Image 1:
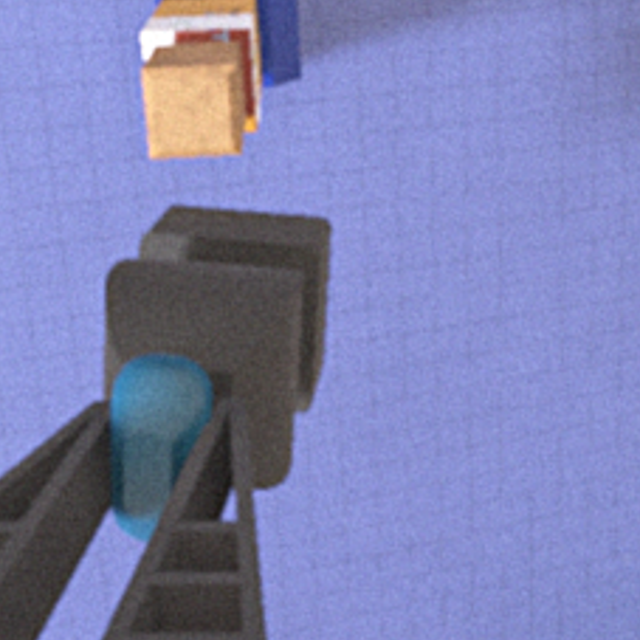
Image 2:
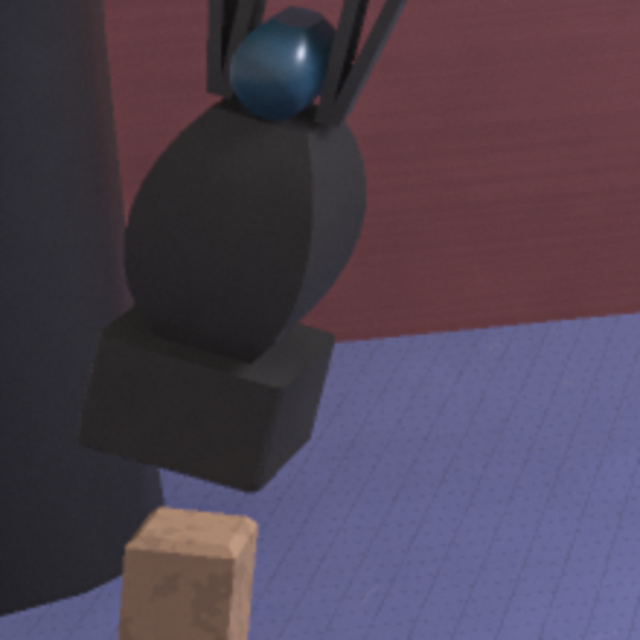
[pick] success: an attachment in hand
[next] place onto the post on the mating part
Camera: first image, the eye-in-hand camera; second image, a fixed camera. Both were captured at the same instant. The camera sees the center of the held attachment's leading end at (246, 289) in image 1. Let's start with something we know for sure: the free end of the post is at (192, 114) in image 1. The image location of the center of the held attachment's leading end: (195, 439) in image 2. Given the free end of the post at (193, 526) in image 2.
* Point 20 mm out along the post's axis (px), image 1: (182, 147)
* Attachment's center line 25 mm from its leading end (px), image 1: (214, 348)
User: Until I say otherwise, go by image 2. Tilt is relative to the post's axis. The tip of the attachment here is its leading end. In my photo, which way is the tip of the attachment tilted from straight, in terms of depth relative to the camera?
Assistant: Away from the camera
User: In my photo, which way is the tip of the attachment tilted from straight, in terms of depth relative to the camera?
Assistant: Away from the camera
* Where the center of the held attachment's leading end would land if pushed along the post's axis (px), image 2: (194, 454)
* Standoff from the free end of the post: 2 mm
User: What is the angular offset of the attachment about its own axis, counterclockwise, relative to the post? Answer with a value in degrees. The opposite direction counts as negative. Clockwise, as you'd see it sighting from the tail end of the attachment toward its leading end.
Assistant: -6
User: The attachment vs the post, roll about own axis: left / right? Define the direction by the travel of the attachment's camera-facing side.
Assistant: Left
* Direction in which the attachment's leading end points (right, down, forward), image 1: [0.02, -0.29, 0.96]
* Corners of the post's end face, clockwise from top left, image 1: (150, 79), (226, 75), (232, 148), (157, 152)
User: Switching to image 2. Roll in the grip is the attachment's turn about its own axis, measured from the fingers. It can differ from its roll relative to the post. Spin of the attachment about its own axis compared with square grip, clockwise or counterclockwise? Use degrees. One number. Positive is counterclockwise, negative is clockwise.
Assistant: -6
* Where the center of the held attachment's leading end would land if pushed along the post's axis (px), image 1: (246, 284)
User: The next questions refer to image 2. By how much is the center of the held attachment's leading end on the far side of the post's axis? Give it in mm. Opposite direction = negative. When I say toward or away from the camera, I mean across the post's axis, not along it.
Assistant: 28
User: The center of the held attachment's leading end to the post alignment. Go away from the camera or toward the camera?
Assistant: Toward
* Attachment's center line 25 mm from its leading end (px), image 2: (236, 274)
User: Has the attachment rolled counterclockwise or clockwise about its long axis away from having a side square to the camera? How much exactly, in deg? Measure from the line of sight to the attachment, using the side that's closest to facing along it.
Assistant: Clockwise, 14°
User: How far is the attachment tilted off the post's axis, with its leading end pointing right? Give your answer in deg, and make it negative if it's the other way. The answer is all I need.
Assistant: -8
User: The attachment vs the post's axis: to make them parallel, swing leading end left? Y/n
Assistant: No
